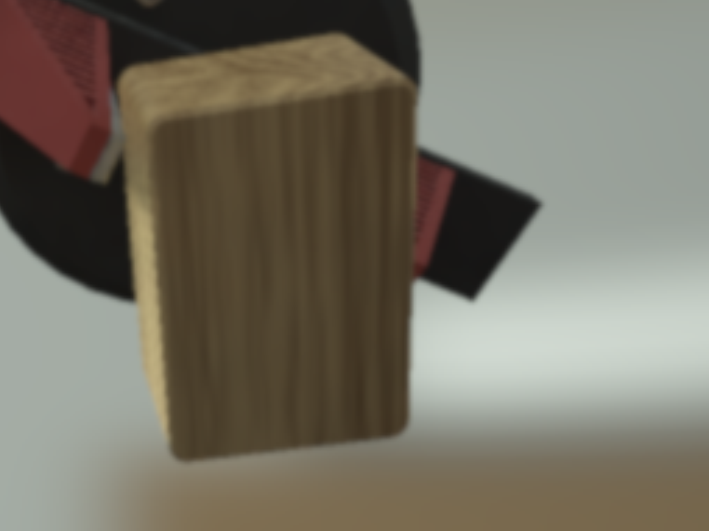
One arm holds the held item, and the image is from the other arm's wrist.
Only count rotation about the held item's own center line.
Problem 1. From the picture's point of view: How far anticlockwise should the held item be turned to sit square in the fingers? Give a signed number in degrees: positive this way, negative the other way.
-31

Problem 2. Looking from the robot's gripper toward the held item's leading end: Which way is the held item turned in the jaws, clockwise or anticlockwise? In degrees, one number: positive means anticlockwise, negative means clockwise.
-31

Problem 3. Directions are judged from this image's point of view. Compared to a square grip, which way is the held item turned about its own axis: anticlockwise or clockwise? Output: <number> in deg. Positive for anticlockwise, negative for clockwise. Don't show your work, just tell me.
+31

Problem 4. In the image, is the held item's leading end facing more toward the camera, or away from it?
Toward
